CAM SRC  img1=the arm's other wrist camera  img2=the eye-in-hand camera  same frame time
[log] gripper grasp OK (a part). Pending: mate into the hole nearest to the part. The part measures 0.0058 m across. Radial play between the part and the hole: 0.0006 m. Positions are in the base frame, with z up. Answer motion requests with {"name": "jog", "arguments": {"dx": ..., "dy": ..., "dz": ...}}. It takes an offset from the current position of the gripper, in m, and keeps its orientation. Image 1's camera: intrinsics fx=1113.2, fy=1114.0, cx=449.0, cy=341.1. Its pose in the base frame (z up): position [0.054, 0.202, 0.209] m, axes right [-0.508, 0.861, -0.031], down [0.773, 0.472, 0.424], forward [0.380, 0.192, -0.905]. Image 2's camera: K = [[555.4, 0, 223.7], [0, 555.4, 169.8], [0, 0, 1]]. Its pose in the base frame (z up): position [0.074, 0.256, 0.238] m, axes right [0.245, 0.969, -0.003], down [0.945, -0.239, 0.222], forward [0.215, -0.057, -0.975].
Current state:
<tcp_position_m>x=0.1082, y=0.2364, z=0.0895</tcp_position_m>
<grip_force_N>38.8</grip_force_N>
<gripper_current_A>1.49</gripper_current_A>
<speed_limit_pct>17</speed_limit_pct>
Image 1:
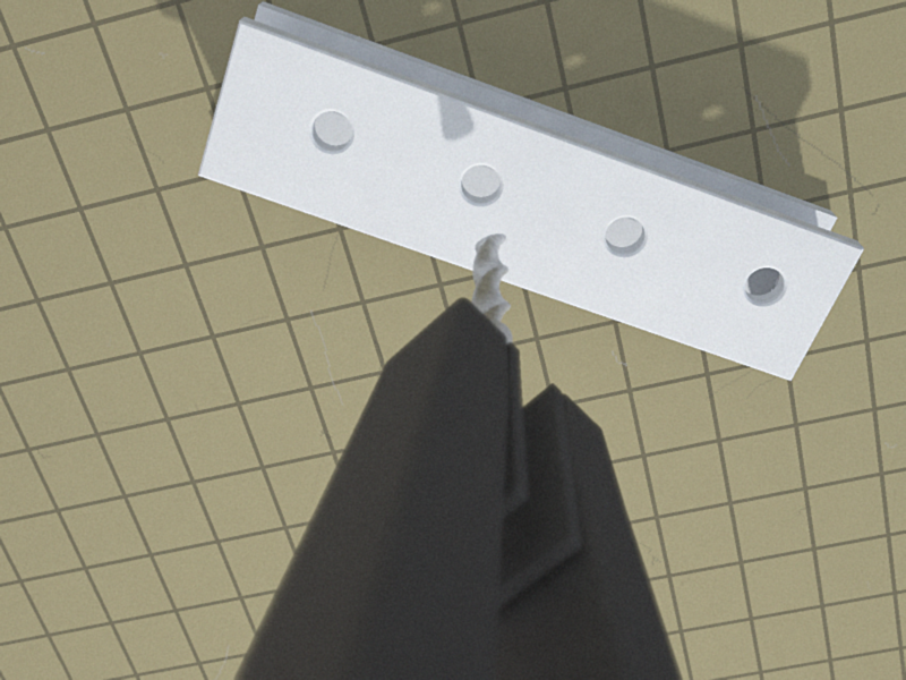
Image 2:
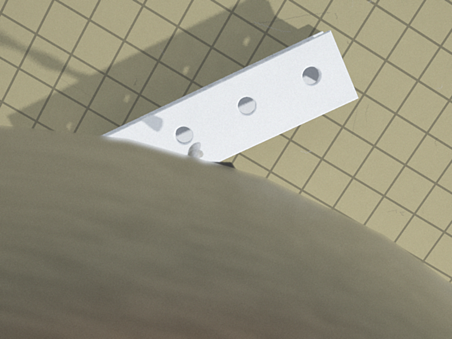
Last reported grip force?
38.8 N
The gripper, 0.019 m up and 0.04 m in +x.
{"name": "jog", "arguments": {"dx": 0.0400, "dy": 0.0000, "dz": 0.0190}}
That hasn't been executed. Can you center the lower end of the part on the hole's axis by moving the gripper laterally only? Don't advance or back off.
{"name": "jog", "arguments": {"dx": -0.0047, "dy": -0.0048, "dz": 0.0000}}
